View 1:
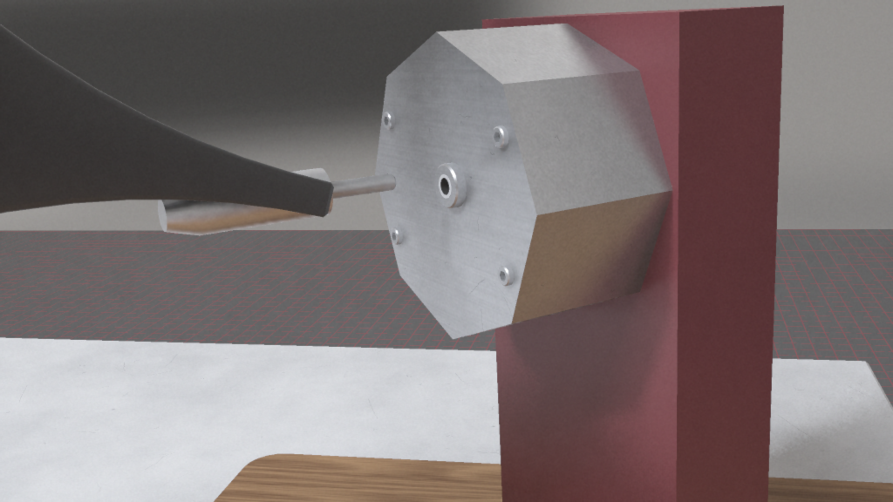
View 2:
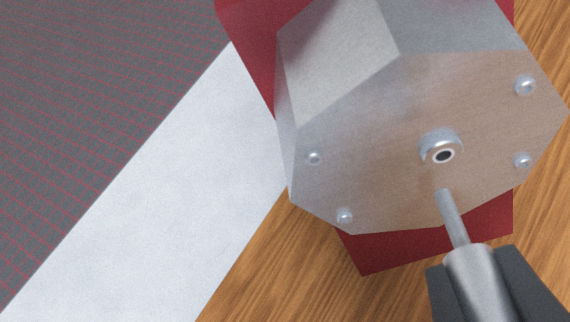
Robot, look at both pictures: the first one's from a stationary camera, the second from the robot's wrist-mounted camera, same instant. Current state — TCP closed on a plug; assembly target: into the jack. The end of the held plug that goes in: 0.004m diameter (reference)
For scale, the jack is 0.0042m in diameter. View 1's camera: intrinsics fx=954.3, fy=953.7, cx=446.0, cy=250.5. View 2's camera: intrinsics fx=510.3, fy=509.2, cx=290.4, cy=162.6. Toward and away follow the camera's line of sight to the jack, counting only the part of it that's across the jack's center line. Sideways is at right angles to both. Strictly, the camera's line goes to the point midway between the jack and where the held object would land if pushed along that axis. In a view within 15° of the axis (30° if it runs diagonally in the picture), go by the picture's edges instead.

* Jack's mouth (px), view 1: [445, 186]
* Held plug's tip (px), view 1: [393, 181]
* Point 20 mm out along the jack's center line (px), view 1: [370, 198]
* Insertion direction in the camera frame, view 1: [0.86, -0.17, 0.48]
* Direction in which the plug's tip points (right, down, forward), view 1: [0.86, -0.17, 0.48]
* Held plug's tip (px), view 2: [440, 191]
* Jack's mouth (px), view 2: [443, 155]
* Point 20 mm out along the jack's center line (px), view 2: [471, 219]
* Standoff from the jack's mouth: 11.5 mm
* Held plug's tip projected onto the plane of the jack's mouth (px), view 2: [426, 156]
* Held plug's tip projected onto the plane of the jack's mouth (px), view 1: [435, 175]
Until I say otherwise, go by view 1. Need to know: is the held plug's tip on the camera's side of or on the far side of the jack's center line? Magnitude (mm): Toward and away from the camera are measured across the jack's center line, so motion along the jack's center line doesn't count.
Far side, 3.8 mm
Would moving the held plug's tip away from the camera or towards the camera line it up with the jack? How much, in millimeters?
Towards, 3.8 mm
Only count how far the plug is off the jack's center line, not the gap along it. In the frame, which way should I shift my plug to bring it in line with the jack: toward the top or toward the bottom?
bottom
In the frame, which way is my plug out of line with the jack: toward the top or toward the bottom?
top
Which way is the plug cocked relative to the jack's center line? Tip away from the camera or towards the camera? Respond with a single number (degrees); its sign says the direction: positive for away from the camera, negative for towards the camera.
-0.5
